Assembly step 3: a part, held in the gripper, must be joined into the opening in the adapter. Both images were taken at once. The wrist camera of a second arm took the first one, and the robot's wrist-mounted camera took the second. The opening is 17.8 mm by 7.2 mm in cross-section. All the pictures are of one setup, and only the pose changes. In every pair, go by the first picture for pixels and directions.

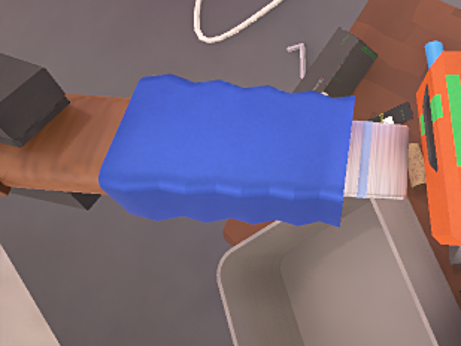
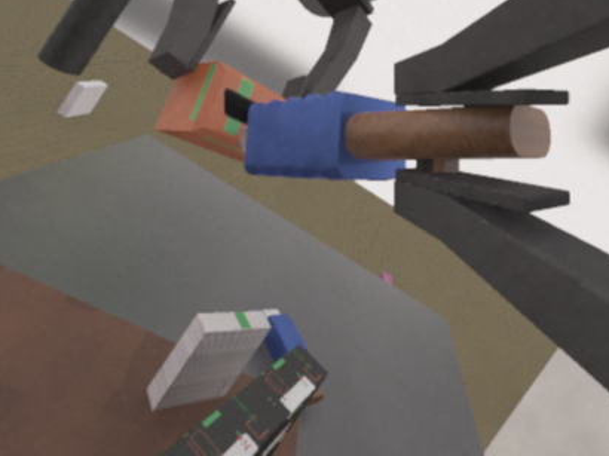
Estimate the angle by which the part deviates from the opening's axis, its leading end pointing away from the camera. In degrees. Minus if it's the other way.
-2
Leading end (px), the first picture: [405, 166]
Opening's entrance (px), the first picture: [428, 129]
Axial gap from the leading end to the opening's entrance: 5 mm

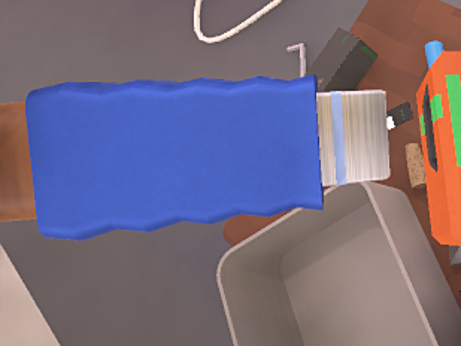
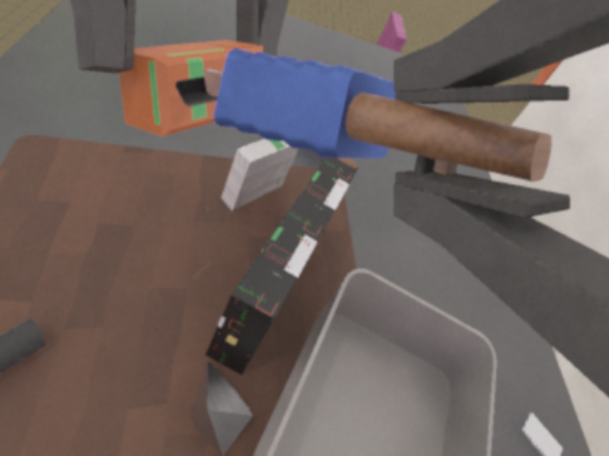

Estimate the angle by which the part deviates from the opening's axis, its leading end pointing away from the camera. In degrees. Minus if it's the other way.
0
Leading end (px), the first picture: [385, 133]
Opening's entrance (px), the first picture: [428, 129]
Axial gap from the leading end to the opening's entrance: 9 mm

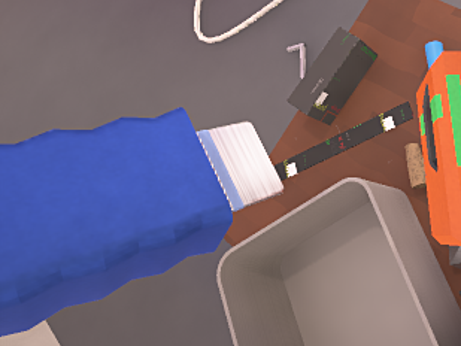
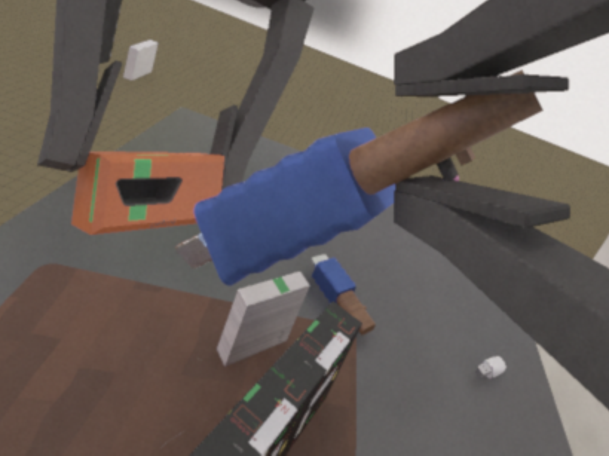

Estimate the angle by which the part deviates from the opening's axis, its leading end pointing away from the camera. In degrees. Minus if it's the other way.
31
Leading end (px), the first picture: [262, 162]
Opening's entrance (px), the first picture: [428, 129]
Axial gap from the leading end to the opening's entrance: 34 mm

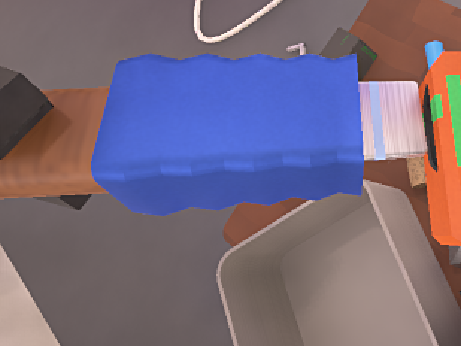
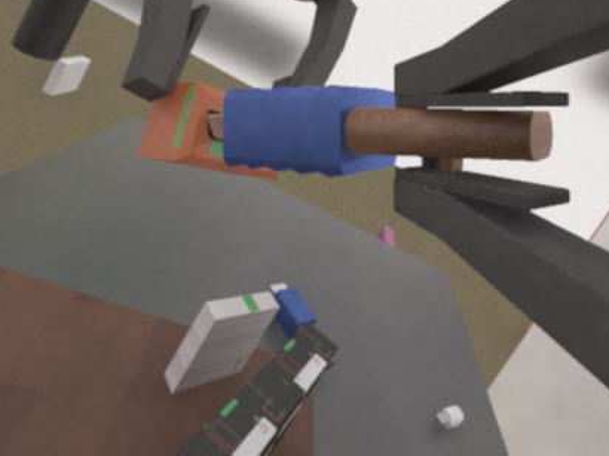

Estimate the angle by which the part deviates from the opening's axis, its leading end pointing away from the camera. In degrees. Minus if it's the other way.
0
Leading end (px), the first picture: [419, 122]
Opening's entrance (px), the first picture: [428, 129]
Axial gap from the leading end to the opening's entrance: 2 mm
